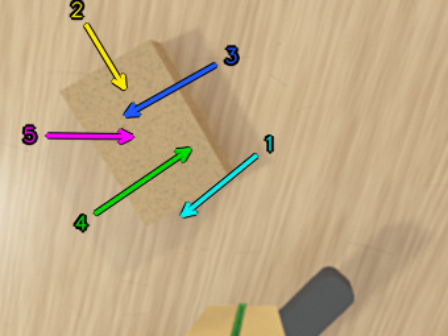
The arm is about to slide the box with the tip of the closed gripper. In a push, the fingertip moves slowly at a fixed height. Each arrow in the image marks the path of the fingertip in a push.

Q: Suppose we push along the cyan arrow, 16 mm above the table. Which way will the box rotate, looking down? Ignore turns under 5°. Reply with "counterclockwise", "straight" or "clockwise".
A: clockwise
